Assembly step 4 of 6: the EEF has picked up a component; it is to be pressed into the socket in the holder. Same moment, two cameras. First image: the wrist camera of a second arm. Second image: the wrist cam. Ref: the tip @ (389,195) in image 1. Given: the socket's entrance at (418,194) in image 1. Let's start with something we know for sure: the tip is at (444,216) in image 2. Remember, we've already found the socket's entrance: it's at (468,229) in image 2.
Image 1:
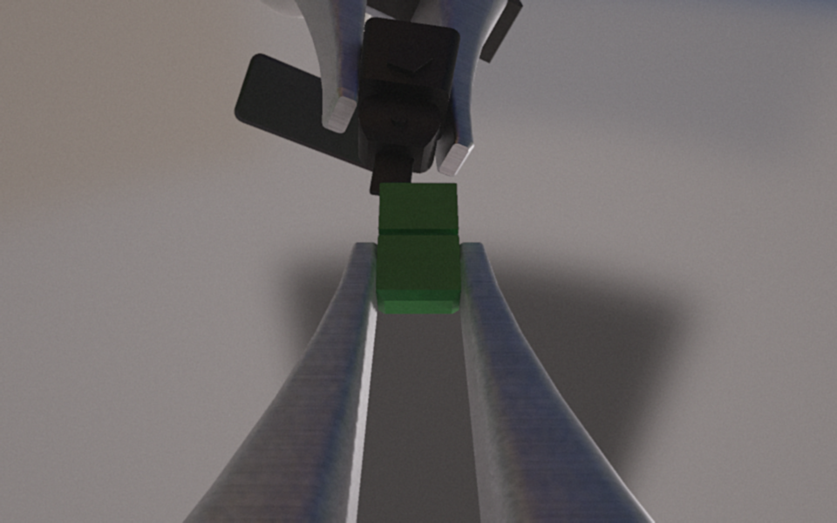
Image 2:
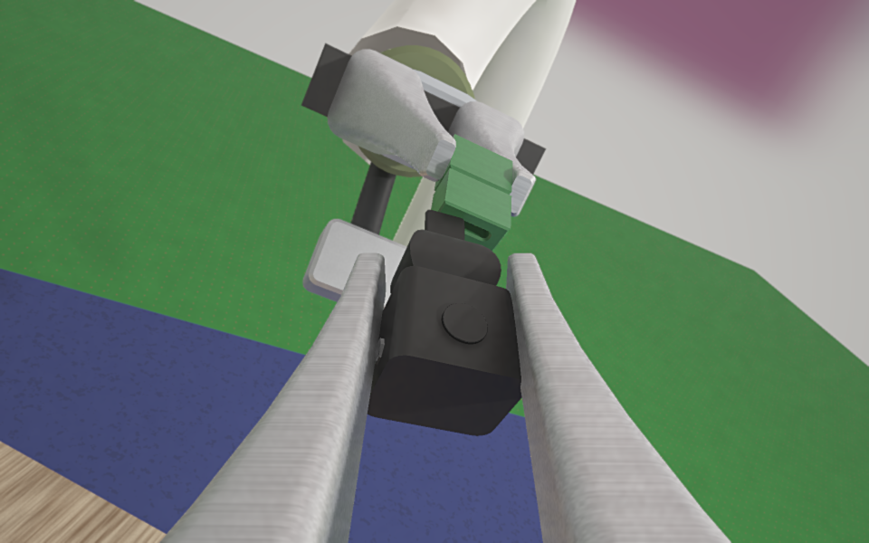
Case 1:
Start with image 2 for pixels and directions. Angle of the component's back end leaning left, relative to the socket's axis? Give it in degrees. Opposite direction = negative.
-5
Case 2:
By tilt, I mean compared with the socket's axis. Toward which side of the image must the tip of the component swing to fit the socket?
Right
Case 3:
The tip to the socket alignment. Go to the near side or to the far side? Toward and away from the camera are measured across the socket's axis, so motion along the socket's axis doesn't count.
far side
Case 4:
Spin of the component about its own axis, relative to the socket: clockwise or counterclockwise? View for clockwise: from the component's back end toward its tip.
counterclockwise
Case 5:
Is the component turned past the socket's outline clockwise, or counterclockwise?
counterclockwise
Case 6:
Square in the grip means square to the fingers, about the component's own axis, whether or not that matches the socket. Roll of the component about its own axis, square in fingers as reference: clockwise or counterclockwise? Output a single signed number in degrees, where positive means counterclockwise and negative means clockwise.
-20
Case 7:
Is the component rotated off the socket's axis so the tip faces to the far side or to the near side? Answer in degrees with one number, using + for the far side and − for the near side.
-1
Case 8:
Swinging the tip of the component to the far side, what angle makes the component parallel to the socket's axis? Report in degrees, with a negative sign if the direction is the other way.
1
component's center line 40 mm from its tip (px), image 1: (410,55)
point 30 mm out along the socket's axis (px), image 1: (418,82)
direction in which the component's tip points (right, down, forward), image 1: [-0.09, 0.85, -0.52]
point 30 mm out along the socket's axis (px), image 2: (456,352)
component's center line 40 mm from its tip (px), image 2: (444,398)
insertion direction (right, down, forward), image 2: [0.11, -0.71, 0.69]
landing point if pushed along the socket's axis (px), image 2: (445,214)
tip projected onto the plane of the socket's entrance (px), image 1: (389,197)
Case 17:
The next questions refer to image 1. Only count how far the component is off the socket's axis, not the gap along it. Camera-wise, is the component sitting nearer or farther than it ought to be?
farther
